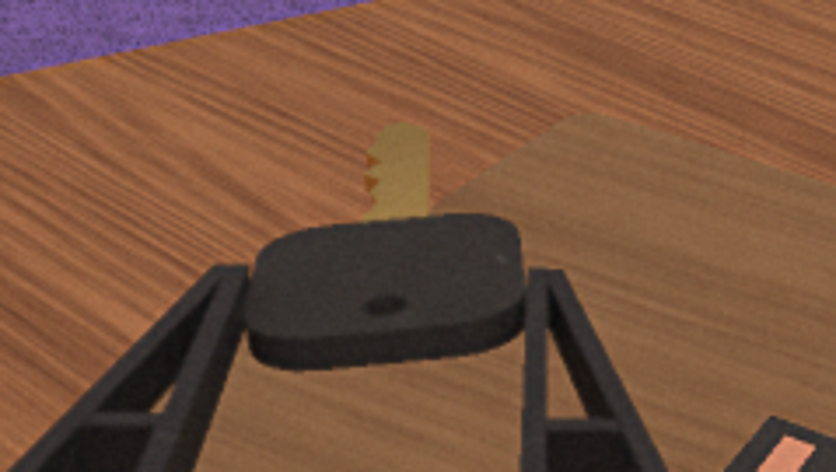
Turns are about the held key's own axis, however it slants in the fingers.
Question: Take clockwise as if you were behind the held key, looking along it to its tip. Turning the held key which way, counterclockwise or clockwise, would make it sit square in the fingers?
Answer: Clockwise
